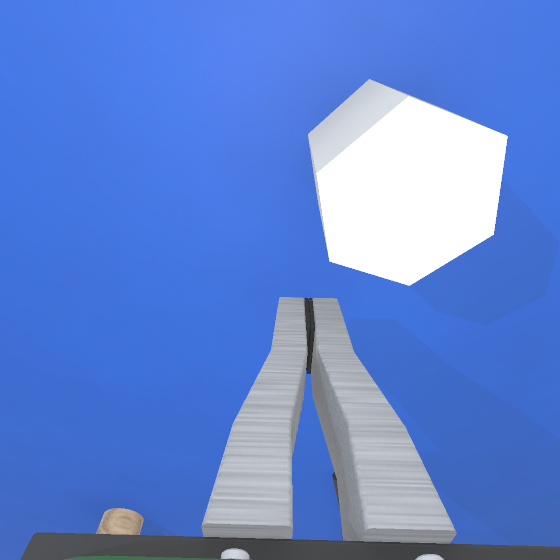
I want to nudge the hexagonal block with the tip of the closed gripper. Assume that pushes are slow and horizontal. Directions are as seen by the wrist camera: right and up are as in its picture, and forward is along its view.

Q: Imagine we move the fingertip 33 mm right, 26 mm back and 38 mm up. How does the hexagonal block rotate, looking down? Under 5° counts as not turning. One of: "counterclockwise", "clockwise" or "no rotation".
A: counterclockwise

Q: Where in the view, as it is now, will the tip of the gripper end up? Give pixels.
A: (416, 211)

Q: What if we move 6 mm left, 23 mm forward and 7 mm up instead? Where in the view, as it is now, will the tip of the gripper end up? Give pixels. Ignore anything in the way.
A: (288, 300)
